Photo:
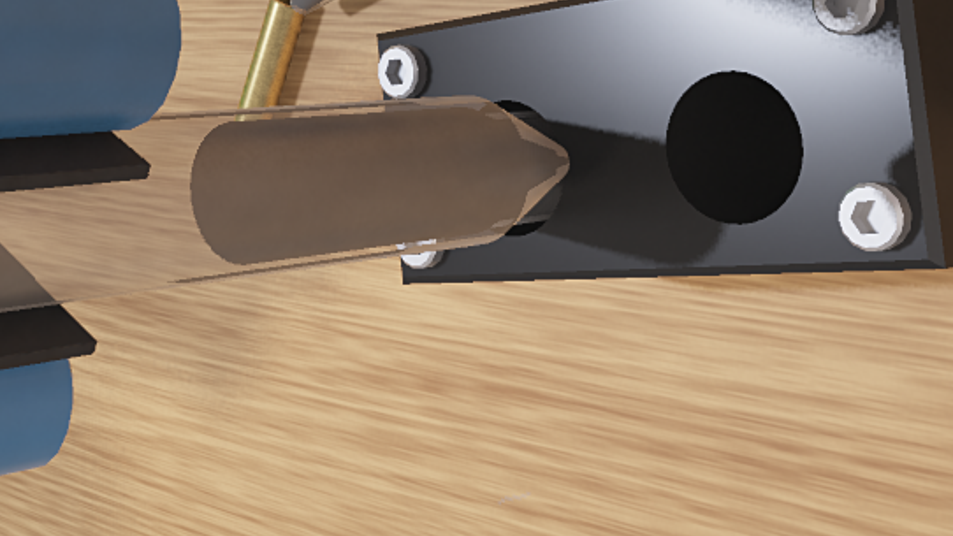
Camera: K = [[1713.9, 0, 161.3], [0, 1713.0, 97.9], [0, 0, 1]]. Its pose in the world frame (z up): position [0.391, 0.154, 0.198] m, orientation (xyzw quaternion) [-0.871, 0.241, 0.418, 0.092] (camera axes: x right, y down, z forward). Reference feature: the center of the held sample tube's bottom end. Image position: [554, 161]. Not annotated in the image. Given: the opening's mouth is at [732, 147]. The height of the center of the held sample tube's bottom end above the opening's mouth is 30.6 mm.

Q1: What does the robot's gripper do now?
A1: It's lined up and straight, so slide it straight in.

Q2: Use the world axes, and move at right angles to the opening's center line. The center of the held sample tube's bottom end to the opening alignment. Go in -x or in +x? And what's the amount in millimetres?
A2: -x, 0.9 mm

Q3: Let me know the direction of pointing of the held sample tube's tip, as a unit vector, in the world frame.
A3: [0.00, 0.00, -1.00]

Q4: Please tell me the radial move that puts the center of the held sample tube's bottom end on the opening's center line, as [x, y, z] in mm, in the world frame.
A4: [-0.9, -0.1, 0.0]

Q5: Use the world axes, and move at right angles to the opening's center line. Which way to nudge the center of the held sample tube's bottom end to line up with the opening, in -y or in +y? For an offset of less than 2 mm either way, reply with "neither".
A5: neither

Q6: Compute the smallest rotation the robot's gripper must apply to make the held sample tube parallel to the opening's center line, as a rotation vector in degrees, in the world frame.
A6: [0, 0, 0]
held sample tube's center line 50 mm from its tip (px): [133, 203]
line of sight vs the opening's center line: 32°
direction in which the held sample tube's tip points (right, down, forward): [0.78, -0.04, 0.63]
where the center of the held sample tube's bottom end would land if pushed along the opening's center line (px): [738, 143]
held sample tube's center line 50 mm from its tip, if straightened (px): [135, 204]
